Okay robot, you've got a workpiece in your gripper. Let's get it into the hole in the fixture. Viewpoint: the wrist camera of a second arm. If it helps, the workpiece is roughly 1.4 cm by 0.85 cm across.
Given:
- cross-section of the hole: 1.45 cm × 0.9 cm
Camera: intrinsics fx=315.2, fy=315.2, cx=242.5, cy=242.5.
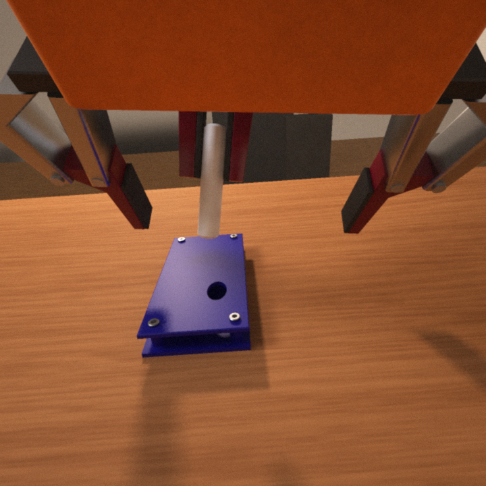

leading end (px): [208, 236]
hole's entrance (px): [216, 290]
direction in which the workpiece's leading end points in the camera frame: [-0.09, 0.98, 0.17]
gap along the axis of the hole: 3.0 cm
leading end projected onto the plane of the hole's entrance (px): [215, 298]
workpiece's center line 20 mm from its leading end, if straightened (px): [202, 186]

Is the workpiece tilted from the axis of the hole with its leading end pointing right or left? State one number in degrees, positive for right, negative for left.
-10

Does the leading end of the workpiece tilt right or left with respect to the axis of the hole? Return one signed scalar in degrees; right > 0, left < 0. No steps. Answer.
-10

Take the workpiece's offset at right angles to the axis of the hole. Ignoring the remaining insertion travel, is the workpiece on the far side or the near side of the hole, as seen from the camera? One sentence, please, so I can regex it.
It is on the near side.

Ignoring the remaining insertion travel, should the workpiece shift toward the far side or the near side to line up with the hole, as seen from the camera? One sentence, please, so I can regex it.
It should shift toward the far side.

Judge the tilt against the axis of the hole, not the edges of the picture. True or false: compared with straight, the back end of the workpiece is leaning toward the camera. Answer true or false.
false
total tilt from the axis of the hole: 18°
